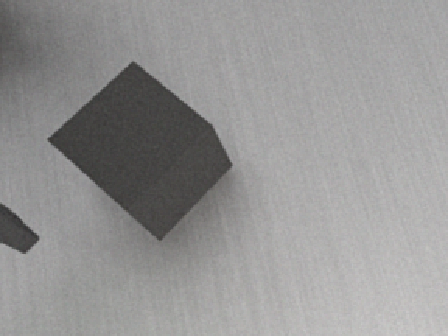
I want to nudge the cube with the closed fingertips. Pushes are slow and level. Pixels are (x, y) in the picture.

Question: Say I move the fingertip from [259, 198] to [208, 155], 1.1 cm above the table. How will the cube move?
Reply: It slides, and turns counterclockwise by about 25° (seen from above).
